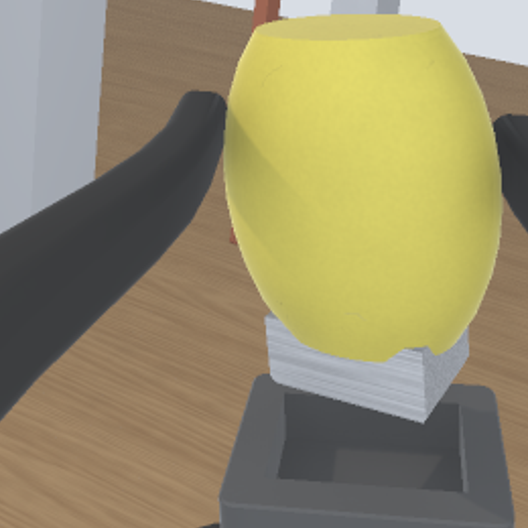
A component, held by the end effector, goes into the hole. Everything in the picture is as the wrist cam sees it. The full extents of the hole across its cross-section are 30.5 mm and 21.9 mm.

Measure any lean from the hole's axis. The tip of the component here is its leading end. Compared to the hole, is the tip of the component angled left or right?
Right.

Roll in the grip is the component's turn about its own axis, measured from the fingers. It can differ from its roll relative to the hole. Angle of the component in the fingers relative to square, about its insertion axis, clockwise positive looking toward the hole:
+29.2°

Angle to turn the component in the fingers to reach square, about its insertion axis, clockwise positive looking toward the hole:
-29.2°

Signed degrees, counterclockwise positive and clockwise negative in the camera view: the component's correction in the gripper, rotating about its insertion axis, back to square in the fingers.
29.2°

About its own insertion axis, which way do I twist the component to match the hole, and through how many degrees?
Counterclockwise, through 23.3 degrees.

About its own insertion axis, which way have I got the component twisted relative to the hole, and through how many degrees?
Clockwise, through 23.3 degrees.

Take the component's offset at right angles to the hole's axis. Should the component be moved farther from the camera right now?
No

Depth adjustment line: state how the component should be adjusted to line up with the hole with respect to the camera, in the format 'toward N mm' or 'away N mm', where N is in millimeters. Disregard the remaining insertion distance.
toward 2 mm

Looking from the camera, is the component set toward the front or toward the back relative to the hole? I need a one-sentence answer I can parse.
It is set toward the back.
